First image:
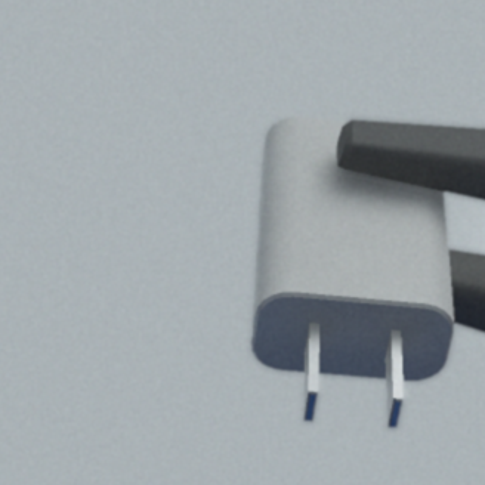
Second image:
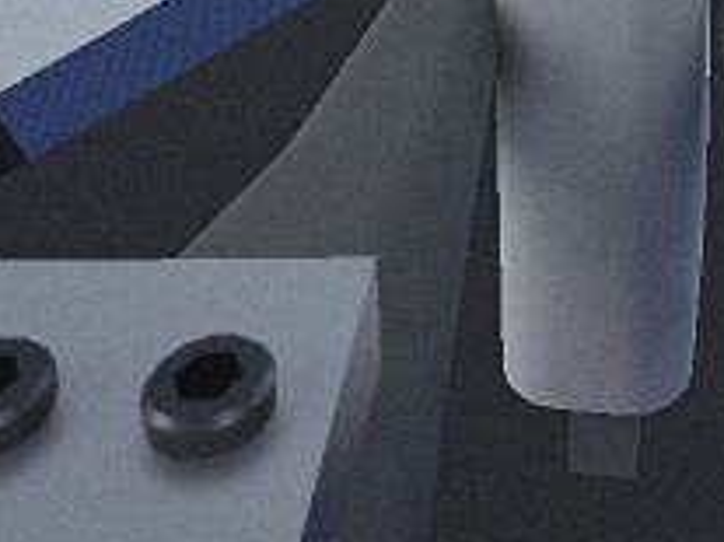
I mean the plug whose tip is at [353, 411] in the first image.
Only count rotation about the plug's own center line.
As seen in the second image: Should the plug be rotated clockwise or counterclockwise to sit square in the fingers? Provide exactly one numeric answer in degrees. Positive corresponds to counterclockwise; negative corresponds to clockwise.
+7.4
